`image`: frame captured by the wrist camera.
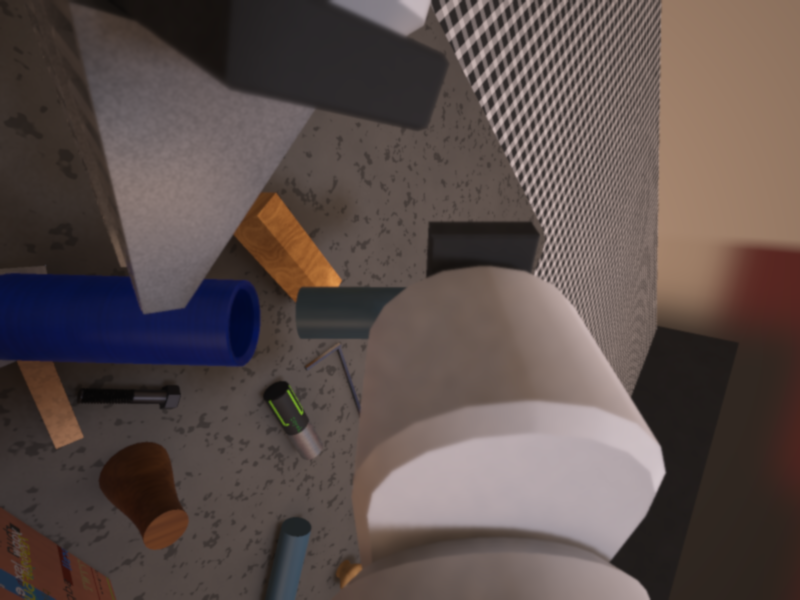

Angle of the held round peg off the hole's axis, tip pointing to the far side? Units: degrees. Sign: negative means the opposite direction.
1
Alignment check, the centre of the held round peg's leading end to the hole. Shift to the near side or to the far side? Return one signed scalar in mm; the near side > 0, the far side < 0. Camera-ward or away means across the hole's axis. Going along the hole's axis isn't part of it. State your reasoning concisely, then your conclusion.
Tip at (302, 312), hole at (245, 323)
Gap along the axis ≈ 16.7 mm
Pushed straight in, it lands at (252, 311)
Its miss has a component of 5.6 px to the far side
Scale that way ≈ 1.16 px/mm
Offset = 5.6 / 1.16 = 4.8 mm
So: 4.8
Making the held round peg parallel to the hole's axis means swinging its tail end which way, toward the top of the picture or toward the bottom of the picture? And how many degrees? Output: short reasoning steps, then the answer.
Tip at (302, 312)
20 mm back along its center line: (362, 312)
If it were straight, that would be at (362, 314)
The difference has a component of 1.6 px toward the top of the picture
At about 3.0 px/mm, that's 1.6 / 3.0 = 0.5 mm
Its tail end leans asin(0.5 / 20) = 1° that way, so its tip points toward the bottom of the picture
So: 1 deg down
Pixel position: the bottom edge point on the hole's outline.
(244, 357)
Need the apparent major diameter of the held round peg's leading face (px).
52
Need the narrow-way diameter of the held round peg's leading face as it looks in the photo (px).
13
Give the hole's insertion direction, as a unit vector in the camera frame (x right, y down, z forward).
[-1.00, -0.03, -0.02]
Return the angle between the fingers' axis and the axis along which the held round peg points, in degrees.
90
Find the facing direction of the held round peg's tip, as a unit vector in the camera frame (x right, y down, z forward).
[-1.00, 0.00, 0.00]
